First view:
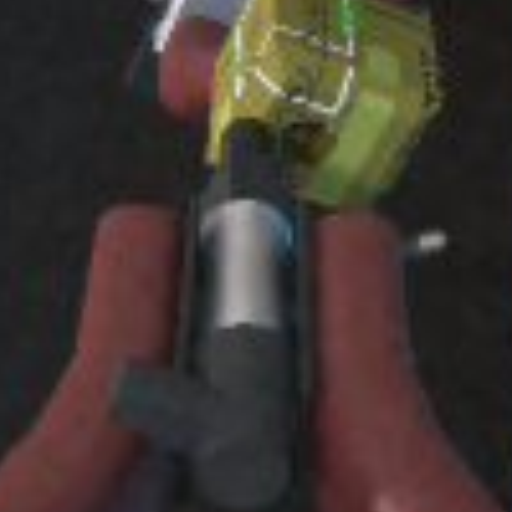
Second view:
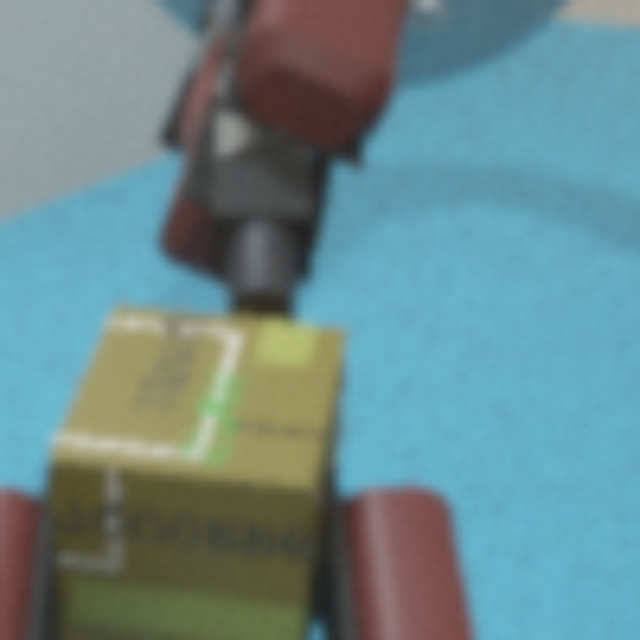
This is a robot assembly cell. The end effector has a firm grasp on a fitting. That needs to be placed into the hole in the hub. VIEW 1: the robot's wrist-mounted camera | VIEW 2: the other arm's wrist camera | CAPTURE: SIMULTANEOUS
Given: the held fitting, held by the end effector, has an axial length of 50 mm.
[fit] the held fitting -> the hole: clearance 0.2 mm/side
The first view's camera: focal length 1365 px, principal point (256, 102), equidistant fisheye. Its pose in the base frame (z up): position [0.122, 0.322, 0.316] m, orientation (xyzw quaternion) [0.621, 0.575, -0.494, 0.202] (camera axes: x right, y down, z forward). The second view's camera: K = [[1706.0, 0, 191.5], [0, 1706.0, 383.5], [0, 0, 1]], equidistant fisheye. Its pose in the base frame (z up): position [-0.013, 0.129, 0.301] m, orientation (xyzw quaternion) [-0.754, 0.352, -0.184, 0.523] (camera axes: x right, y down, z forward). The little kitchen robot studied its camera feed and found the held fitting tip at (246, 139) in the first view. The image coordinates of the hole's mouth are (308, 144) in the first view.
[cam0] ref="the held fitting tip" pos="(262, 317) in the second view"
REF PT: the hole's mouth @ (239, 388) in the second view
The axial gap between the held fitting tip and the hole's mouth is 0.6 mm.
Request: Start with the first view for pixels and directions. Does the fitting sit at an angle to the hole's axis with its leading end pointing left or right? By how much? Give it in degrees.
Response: 1° left
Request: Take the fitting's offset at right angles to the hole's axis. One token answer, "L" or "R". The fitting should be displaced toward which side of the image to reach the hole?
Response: R
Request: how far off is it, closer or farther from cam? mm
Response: closer, 1.1 mm
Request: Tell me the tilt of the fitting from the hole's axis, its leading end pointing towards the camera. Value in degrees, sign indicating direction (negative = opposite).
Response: -9
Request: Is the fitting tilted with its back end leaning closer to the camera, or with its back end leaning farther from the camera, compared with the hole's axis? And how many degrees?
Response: 9° closer
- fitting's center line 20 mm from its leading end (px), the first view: (245, 245)
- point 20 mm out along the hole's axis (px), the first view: (311, 280)
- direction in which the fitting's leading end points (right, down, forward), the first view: [0.00, -0.44, 0.90]
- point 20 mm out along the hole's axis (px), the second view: (278, 256)
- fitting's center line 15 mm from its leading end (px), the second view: (262, 211)
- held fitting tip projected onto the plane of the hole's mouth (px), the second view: (260, 321)
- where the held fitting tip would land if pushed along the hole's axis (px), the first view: (247, 135)
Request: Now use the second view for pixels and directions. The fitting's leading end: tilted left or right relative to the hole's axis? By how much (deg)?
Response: 9° right
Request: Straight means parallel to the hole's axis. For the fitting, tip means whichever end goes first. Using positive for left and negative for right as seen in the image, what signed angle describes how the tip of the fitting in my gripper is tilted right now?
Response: -9°
